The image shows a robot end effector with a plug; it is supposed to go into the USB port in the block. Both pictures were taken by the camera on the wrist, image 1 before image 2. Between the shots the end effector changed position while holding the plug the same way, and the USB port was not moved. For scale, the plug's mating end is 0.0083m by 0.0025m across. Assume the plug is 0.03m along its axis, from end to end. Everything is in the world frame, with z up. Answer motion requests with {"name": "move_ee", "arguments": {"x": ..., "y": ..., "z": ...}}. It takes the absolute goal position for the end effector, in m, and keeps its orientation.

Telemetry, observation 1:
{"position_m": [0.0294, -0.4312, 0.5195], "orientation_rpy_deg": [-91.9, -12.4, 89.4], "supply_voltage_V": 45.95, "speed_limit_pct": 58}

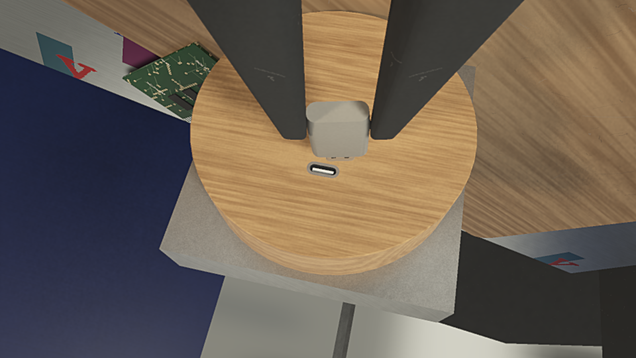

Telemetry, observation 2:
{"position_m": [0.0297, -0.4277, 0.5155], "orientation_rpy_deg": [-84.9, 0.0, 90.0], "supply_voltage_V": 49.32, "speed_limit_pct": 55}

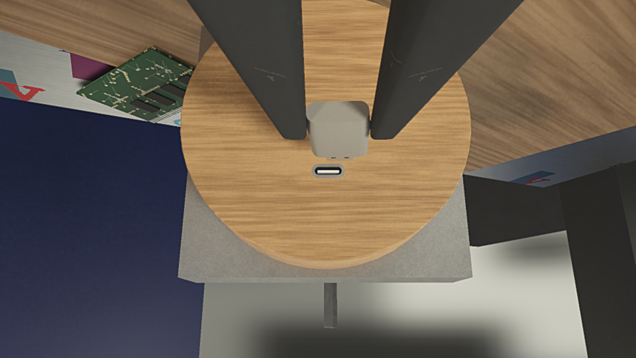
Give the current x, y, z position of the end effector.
[0.0297, -0.4277, 0.5155]
